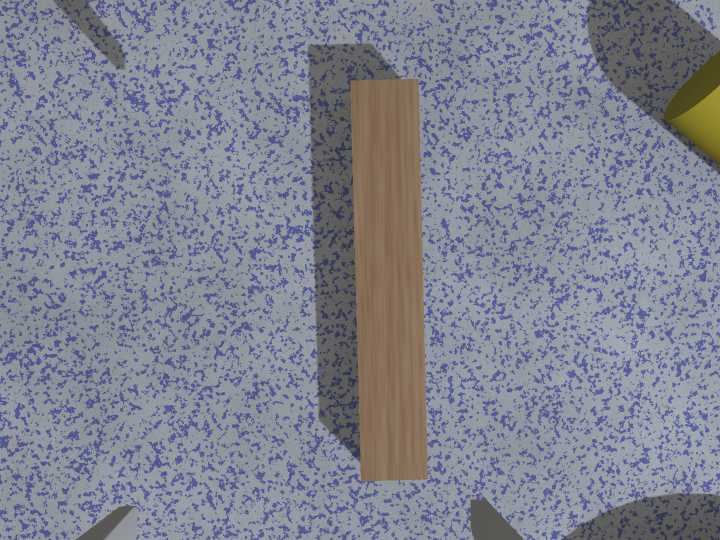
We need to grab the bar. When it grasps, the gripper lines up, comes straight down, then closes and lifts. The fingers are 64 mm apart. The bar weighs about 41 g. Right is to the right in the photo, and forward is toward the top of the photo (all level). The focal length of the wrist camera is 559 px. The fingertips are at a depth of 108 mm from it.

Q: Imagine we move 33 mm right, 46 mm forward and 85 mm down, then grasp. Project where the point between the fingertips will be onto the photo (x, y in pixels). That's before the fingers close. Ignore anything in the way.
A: (421, 267)

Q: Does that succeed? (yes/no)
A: no

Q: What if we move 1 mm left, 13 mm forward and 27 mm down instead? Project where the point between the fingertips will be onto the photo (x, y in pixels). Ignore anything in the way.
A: (311, 409)

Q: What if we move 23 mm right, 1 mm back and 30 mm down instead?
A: (408, 465)

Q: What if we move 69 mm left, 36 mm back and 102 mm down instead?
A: (144, 485)

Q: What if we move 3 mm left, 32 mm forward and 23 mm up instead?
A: (269, 379)
